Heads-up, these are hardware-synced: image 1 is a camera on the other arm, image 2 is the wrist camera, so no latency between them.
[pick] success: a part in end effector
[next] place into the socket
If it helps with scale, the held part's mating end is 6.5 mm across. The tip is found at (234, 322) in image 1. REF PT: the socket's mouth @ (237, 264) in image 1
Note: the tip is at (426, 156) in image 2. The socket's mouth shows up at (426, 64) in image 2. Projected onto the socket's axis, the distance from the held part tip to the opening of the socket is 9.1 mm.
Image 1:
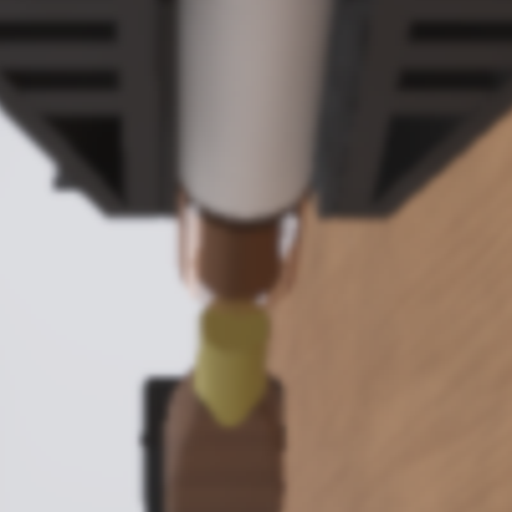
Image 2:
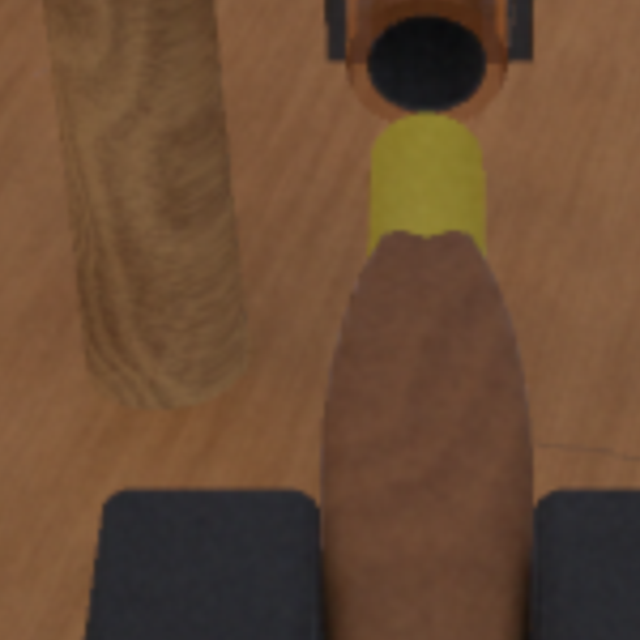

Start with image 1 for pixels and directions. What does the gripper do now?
It's lined up and straight, so slide it straight in.
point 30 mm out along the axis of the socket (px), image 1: (226, 432)
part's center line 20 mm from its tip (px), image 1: (227, 428)
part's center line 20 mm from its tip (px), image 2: (426, 395)
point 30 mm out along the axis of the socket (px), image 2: (426, 408)
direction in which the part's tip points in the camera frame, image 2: [0.00, -0.50, 0.87]
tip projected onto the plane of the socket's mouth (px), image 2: (426, 64)
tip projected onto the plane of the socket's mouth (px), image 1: (237, 264)
